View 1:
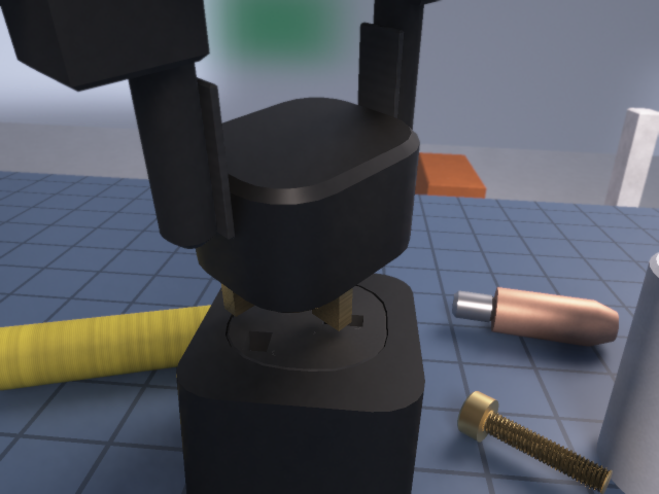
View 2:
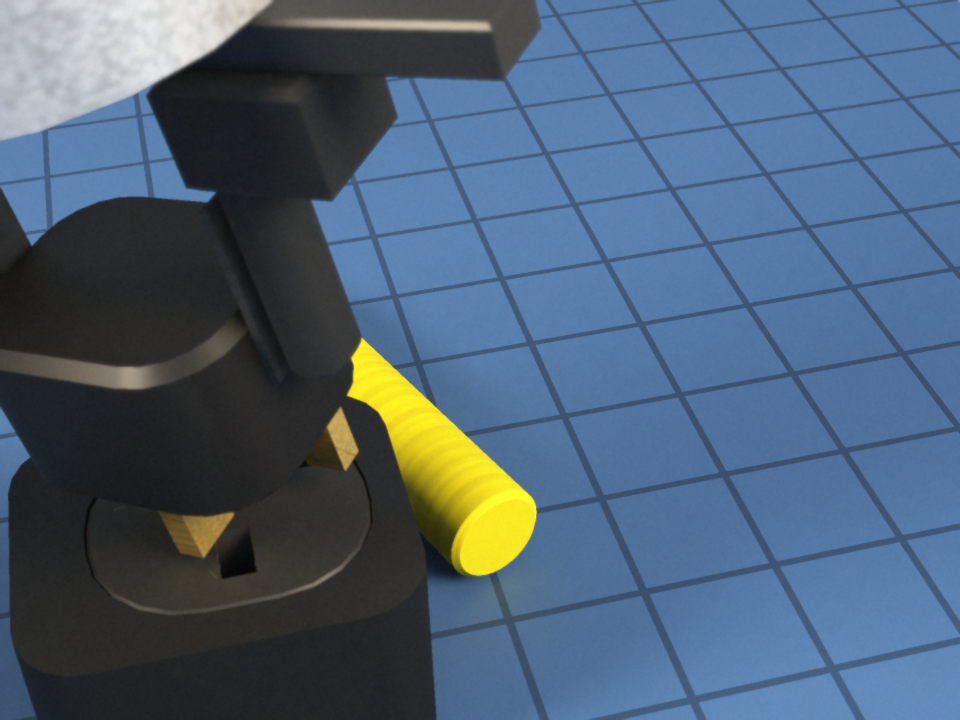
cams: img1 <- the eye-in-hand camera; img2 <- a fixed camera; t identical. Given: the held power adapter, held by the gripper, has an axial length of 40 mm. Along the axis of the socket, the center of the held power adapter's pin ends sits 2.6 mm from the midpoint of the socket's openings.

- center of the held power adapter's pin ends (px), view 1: x=307, y=303
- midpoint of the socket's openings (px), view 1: x=309, y=317
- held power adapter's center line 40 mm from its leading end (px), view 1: x=302, y=136
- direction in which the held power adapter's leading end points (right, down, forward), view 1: [0.00, 0.82, 0.57]
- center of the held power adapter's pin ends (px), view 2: x=236, y=496
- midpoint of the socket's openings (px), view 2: x=228, y=515
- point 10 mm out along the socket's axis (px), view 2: x=219, y=463
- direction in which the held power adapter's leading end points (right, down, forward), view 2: [0.23, 0.74, 0.63]
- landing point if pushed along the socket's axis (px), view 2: x=238, y=509
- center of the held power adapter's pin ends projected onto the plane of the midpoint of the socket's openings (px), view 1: x=307, y=313

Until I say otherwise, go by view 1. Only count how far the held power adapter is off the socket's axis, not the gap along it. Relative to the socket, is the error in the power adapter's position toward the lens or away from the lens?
Away from the lens

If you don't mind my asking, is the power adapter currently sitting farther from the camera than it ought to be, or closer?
farther

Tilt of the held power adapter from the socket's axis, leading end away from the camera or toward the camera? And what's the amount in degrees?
away, 12°

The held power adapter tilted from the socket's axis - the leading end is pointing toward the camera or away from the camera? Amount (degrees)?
away, 12°

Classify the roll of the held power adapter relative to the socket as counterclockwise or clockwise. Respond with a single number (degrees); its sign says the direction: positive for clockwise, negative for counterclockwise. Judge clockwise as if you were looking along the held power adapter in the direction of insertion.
+39

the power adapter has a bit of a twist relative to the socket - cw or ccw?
cw

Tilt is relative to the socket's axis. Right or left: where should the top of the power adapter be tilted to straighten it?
right

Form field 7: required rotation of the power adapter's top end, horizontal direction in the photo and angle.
Right, 2°

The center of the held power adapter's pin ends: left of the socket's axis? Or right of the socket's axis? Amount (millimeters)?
left, 1 mm

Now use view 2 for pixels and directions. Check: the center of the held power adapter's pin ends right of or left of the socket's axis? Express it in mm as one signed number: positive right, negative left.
+2

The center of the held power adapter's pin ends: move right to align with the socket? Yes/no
no

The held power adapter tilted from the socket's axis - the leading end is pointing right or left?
right
